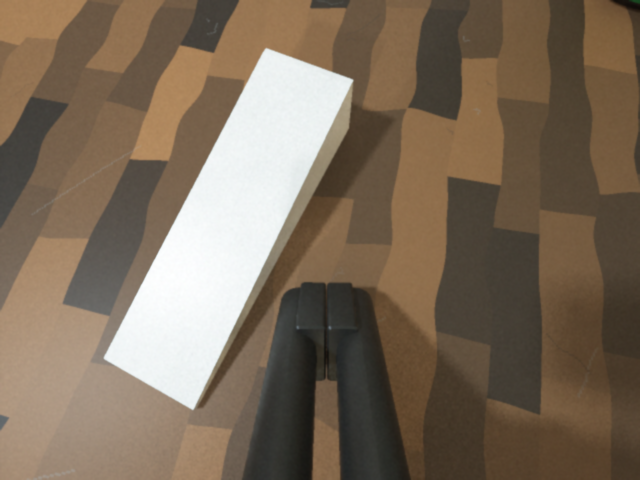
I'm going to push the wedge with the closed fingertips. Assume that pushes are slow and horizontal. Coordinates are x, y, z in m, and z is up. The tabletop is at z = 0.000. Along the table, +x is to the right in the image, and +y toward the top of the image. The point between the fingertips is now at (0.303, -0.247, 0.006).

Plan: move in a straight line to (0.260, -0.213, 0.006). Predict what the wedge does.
It slides, and turns clockwise by about 45° (seen from above).

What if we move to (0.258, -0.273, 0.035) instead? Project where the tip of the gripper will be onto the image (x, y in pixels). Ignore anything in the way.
(123, 404)
